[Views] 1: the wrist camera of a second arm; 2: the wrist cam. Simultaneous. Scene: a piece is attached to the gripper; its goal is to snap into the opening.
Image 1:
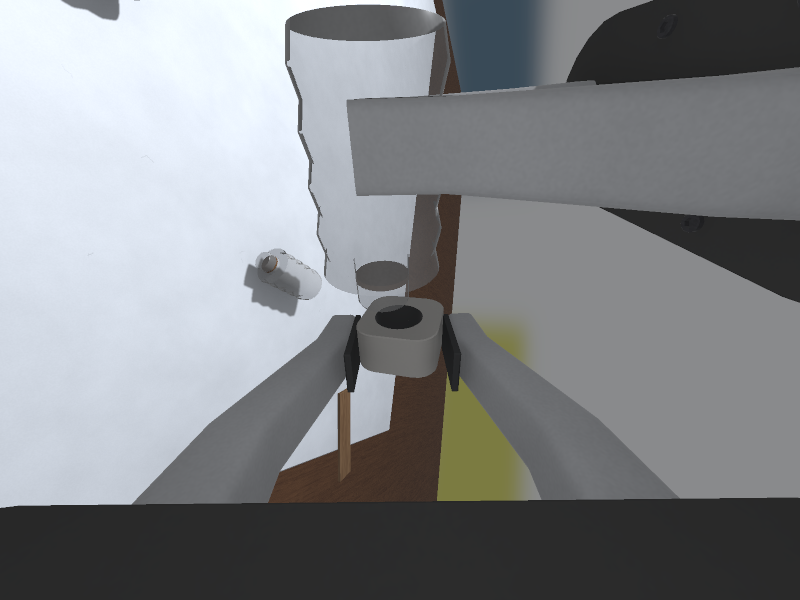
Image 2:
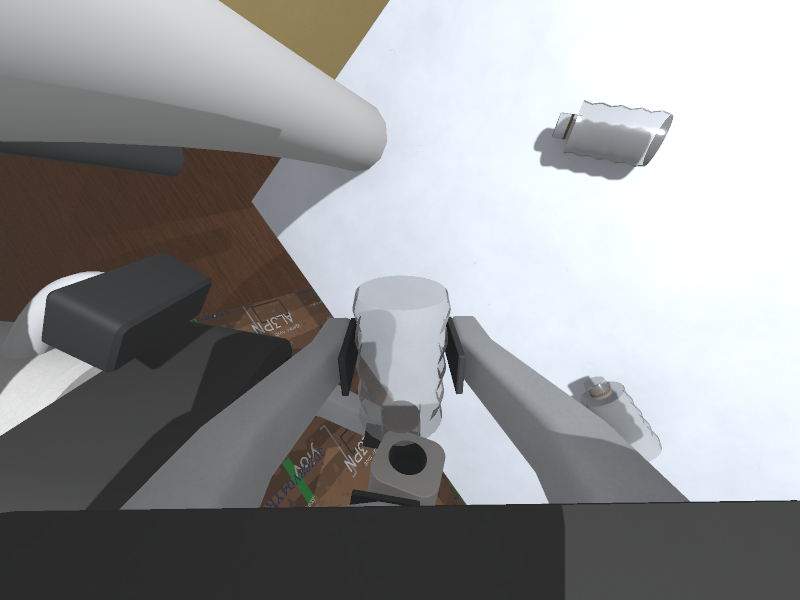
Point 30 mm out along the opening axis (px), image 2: (416, 407)
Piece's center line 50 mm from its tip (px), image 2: (401, 339)
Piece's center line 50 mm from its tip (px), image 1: (373, 136)
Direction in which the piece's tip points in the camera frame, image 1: [0.02, 0.84, 0.55]

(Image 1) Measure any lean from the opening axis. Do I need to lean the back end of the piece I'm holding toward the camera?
No.
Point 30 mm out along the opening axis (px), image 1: (396, 239)

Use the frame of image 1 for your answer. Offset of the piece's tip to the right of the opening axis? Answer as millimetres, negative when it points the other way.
-5.2

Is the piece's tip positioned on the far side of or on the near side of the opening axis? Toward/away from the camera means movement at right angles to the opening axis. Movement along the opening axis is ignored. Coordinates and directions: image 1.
Near side

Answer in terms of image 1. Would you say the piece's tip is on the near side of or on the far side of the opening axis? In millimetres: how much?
Near side, 4.6 mm
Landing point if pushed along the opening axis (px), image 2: (398, 446)
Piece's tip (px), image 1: (383, 298)
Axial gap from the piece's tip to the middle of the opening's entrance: 10.3 mm
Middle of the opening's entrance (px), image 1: (398, 316)
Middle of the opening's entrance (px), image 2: (407, 456)

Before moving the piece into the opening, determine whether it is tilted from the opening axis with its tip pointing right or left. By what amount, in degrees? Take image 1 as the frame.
Left, 0.1 degrees
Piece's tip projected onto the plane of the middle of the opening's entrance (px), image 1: (385, 323)
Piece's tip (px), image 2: (400, 430)
